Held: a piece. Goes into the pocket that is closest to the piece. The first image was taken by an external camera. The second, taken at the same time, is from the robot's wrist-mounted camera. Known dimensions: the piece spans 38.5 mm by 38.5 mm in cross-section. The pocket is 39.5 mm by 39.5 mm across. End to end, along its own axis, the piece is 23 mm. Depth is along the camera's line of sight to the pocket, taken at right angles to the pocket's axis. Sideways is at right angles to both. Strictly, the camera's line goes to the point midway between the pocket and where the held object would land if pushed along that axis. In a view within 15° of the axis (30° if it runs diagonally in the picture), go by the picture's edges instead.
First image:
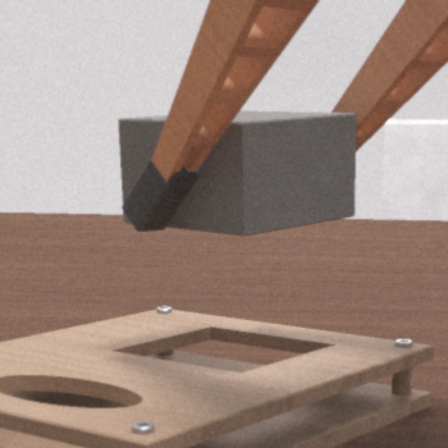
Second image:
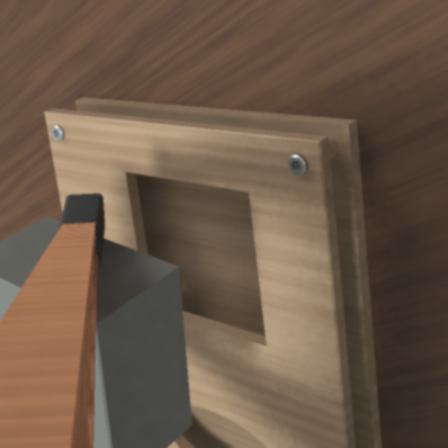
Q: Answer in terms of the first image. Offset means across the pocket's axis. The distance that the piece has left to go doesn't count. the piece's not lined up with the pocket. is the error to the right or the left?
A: to the right
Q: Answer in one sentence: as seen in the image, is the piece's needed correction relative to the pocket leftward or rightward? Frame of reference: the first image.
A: Its needed correction is leftward.
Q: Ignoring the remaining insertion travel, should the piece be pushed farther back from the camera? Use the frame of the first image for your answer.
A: Yes.
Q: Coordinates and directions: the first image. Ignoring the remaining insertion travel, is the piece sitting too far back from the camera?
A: No.
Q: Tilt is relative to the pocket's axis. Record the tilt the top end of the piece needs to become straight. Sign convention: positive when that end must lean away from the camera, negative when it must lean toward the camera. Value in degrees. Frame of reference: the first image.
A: 2°
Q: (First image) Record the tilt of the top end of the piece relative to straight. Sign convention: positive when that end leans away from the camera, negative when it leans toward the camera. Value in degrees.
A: -2°
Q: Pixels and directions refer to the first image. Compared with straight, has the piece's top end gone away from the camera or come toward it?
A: Toward
